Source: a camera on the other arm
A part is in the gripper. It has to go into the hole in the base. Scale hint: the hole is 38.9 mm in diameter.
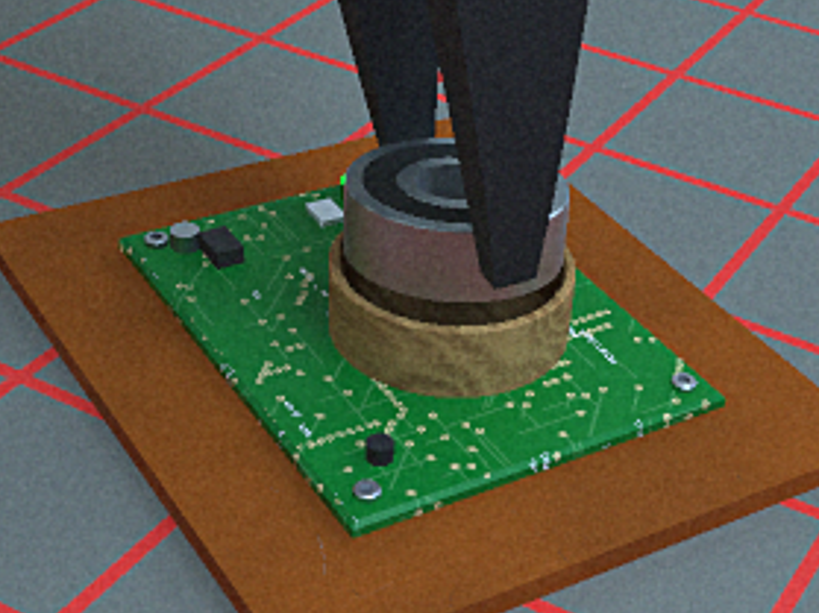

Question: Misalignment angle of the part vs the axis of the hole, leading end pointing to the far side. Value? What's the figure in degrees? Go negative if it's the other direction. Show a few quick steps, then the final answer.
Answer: Leading end at (453, 250)
10 mm back along its center line: (457, 196)
If it were straight, that would be at (456, 199)
The difference has a component of 3.1 px to the far side
At about 3.02 px/mm, that's 3.1 / 3.02 = 1.0 mm
Its top leans asin(1.0 / 10) = 6° that way, so its leading end points to the near side
Answer: -6
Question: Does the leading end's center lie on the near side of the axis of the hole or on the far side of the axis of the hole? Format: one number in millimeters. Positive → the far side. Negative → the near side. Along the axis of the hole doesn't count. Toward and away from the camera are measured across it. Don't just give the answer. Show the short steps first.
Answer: Leading end at (453, 250), hole at (452, 260)
Gap along the axis ≈ 2.0 mm
Pushed straight in, it lands at (452, 260)
Its miss has a component of 0.0 px to the near side
Scale that way ≈ 3.11 px/mm
Offset = 0.0 / 3.11 = 0.0 mm
Answer: 0.0
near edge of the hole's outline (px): (448, 323)
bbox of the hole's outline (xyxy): [341, 202, 563, 324]
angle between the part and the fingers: 7°
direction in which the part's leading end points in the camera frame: [-0.07, 0.81, 0.59]
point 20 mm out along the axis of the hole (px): (459, 156)
